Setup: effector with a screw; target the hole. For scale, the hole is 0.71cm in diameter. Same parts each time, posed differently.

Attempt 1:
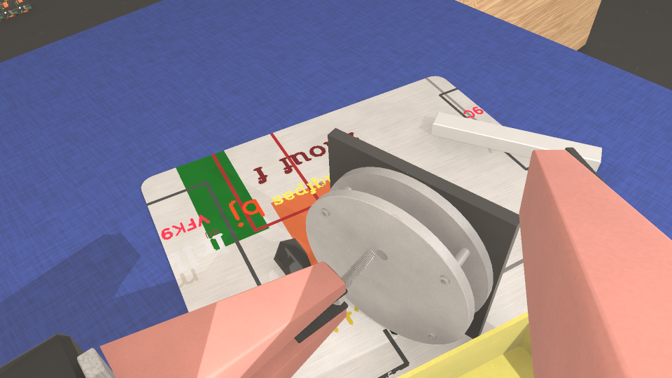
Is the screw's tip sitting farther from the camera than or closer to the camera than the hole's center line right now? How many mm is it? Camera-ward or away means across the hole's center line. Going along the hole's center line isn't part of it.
2.2 mm farther
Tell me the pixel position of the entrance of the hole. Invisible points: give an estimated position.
(381, 255)
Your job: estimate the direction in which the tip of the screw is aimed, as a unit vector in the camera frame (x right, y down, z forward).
[0.61, -0.59, 0.53]

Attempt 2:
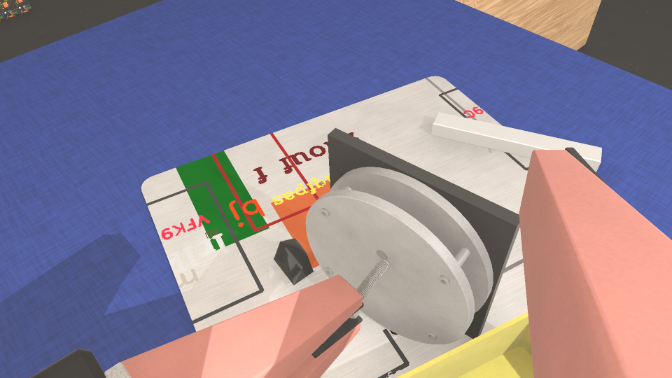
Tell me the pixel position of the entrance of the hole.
(381, 255)
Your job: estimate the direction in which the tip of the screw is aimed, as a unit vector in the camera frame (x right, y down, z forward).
[0.60, -0.64, 0.48]

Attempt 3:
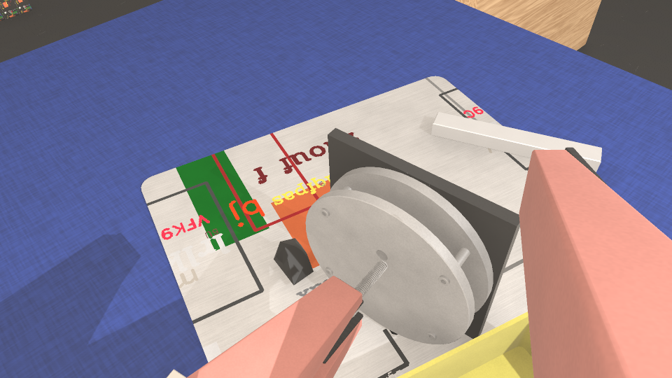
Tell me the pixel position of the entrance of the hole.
(381, 255)
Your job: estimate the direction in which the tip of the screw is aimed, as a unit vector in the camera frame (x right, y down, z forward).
[0.62, -0.58, 0.54]

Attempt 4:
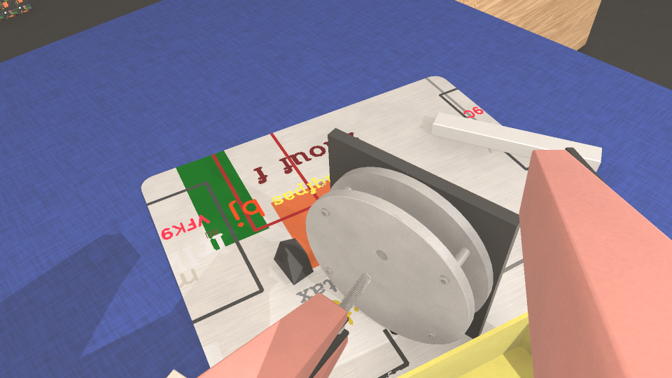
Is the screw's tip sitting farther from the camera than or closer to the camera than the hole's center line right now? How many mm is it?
3.2 mm farther
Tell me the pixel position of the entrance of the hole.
(381, 255)
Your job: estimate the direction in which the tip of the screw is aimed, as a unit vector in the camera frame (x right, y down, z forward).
[0.55, -0.62, 0.56]

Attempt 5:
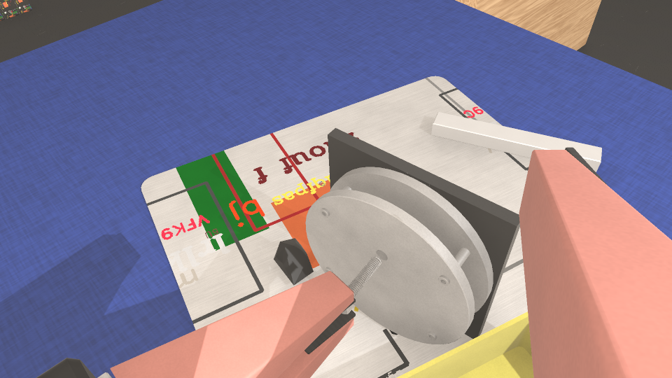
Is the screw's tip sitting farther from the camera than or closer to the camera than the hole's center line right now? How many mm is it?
1.7 mm farther
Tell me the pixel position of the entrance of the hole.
(381, 255)
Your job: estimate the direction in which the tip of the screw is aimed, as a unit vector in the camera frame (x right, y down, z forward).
[0.60, -0.61, 0.52]

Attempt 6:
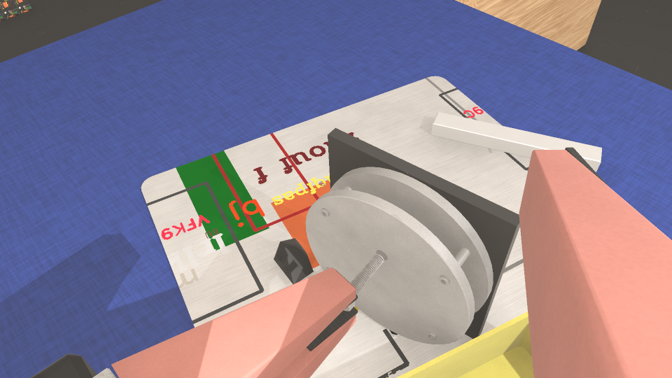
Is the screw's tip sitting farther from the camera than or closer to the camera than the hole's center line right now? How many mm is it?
0.0 mm
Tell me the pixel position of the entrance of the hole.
(381, 255)
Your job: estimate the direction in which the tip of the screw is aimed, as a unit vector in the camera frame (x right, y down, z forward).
[0.61, -0.59, 0.53]
